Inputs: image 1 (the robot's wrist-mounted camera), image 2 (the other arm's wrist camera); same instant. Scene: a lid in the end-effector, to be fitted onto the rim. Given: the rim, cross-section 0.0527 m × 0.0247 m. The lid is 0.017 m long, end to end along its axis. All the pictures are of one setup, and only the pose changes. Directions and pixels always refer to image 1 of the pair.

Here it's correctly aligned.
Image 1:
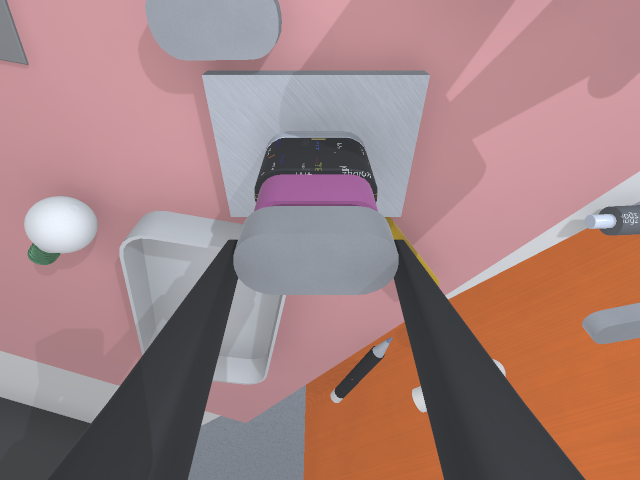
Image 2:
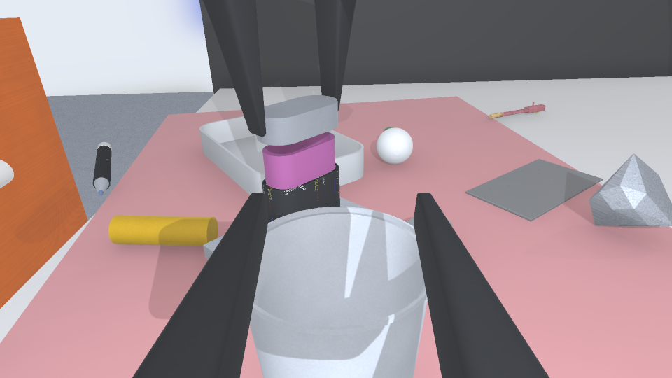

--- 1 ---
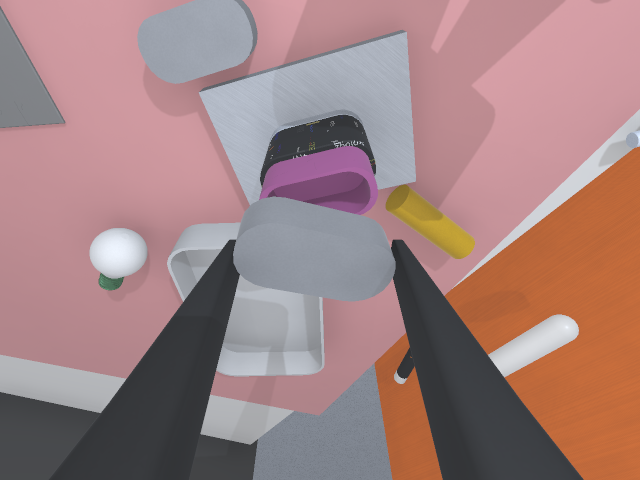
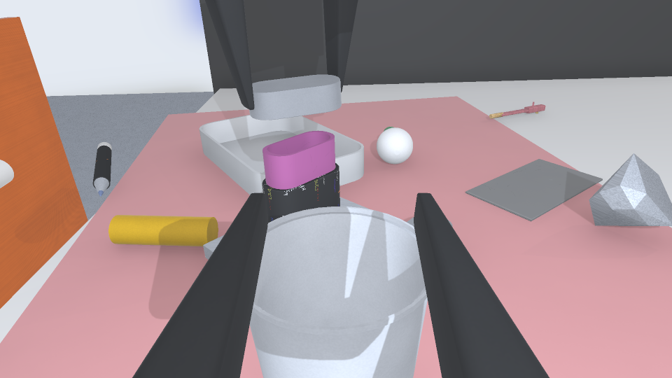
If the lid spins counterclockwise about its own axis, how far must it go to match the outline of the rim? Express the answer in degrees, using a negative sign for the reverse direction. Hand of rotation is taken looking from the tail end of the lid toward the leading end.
31

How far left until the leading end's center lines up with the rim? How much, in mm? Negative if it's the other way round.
-1.2

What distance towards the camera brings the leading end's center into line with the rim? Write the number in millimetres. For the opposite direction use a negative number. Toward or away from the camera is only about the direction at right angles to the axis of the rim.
4.2

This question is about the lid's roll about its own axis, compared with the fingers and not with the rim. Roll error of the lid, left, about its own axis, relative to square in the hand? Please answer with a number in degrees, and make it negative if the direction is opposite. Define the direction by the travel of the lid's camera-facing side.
-17

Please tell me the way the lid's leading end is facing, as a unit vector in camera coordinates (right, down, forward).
[-0.04, -0.61, 0.79]

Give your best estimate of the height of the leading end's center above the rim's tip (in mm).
20.8
